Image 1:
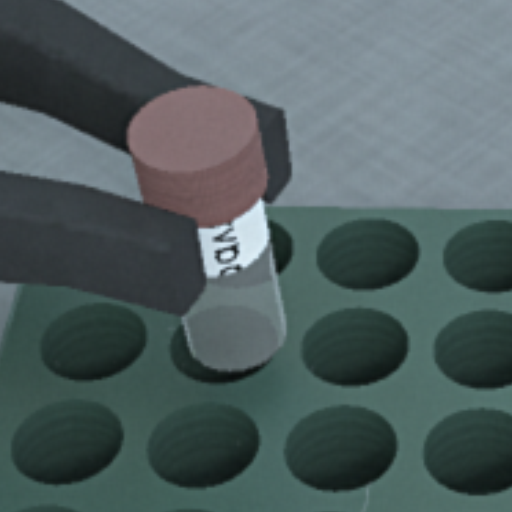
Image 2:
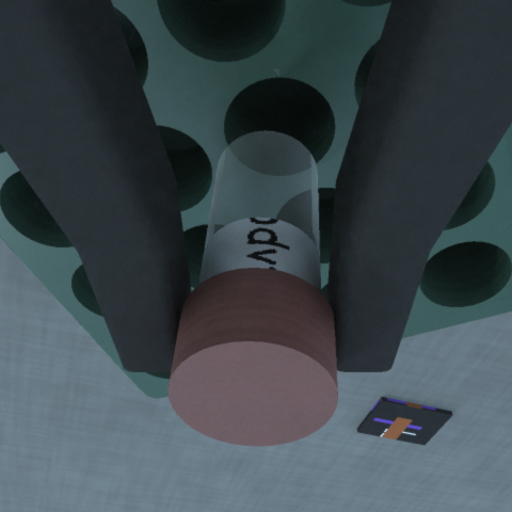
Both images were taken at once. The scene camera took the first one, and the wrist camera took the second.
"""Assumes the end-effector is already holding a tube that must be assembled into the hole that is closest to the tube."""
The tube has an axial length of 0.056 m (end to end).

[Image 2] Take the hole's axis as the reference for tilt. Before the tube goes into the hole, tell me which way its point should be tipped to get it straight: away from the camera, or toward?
Toward
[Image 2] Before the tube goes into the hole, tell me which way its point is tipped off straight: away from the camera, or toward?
Away
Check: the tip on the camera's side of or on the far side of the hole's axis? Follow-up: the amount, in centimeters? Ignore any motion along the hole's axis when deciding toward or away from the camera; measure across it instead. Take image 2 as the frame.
0.57 cm to the far side
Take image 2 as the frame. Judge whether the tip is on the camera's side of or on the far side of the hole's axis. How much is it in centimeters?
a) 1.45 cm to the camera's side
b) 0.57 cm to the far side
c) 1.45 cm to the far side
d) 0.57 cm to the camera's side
b
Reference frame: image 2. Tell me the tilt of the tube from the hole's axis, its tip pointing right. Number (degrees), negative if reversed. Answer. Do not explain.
1
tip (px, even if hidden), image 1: (238, 337)
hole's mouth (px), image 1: (223, 343)
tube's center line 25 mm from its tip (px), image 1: (218, 248)
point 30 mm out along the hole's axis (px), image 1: (205, 236)
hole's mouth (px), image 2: (279, 129)
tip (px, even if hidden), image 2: (267, 173)
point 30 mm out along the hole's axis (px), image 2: (280, 228)
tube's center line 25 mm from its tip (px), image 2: (262, 255)
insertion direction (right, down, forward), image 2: [0.00, -0.74, 0.67]
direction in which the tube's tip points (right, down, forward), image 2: [0.03, -0.72, 0.70]
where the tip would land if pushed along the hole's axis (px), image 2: (267, 154)
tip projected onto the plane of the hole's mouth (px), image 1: (241, 359)
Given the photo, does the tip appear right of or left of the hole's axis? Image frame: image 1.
right
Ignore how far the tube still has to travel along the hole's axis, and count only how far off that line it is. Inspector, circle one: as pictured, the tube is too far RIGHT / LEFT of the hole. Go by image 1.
Right
